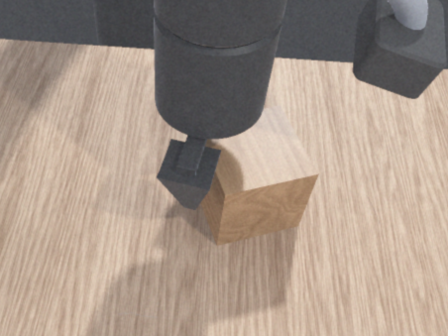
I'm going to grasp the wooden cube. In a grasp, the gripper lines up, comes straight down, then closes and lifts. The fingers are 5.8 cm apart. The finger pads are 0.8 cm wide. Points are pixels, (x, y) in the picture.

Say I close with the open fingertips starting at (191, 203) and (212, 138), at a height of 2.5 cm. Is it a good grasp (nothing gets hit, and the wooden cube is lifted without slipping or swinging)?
No.
